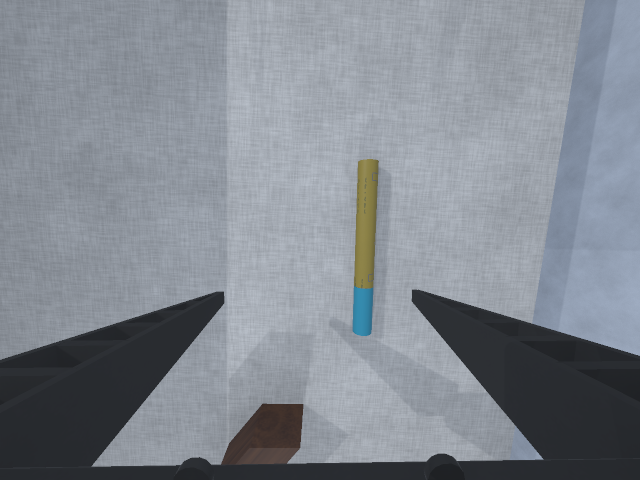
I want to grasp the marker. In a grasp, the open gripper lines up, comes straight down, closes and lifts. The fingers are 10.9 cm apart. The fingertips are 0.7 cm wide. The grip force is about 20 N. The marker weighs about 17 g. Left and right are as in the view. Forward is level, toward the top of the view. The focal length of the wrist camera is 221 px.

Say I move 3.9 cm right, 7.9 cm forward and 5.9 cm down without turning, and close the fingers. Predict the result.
It's held firmly, and lifts cleanly.

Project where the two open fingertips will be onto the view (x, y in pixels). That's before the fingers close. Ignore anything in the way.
(299, 175) and (434, 175)

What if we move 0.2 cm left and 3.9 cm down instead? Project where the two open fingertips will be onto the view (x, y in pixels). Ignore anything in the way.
(242, 277) and (386, 276)

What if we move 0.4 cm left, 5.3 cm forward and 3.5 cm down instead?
(236, 207) and (389, 206)

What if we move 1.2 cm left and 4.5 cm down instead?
(233, 275) and (372, 274)

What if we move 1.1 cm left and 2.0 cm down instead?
(220, 285) and (382, 284)
